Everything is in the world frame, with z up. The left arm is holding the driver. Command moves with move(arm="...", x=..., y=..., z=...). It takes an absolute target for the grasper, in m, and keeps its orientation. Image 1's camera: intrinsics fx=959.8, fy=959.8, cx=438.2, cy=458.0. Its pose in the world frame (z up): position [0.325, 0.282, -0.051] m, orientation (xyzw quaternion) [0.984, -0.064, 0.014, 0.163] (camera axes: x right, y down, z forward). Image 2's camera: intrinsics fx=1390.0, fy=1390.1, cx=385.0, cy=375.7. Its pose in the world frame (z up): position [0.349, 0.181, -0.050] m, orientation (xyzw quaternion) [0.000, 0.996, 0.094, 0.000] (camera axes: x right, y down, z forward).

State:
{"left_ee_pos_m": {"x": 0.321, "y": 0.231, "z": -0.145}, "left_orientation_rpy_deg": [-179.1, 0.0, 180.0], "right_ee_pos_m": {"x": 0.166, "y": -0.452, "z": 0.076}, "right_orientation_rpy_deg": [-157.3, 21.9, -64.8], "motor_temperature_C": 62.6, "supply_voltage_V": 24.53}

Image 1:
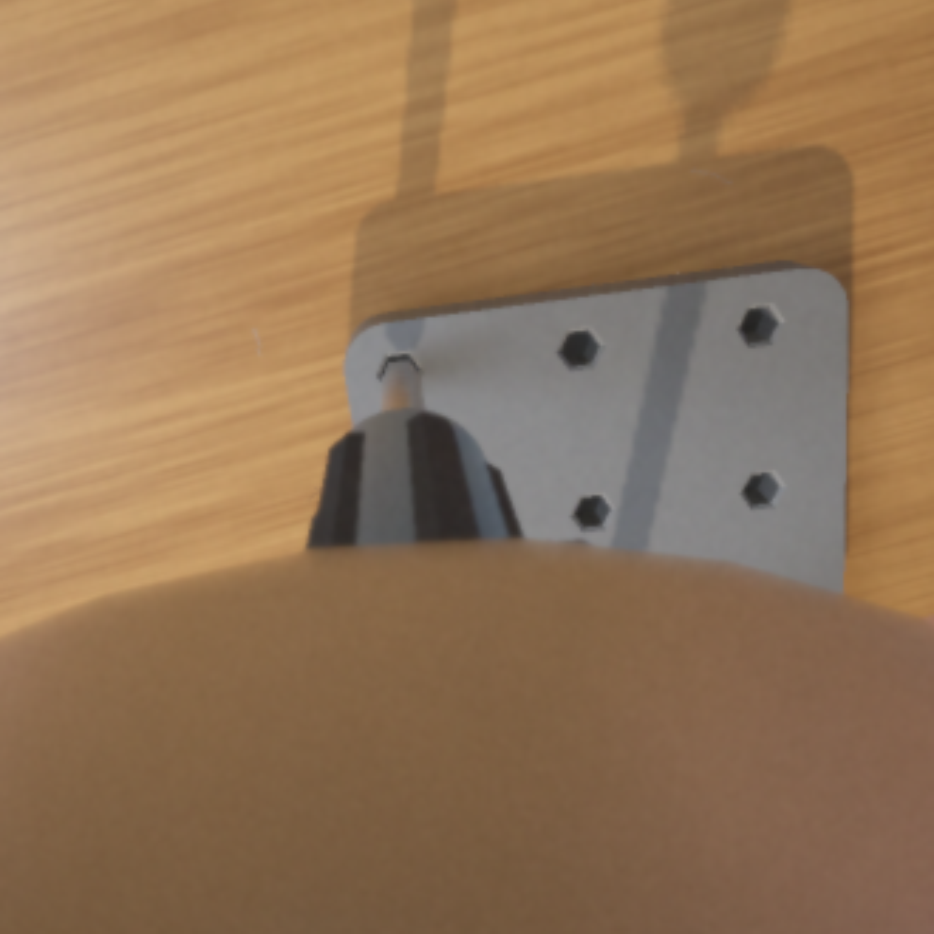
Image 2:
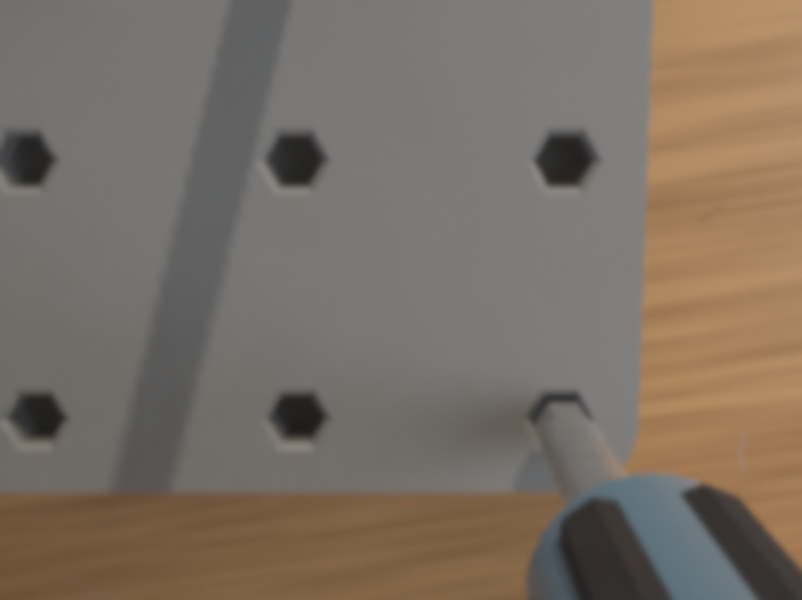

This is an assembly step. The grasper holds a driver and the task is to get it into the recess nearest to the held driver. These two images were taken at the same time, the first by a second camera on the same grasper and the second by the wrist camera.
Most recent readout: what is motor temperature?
62.6 C
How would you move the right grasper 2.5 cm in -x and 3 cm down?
move(arm="right", x=0.141, y=-0.452, z=0.046)
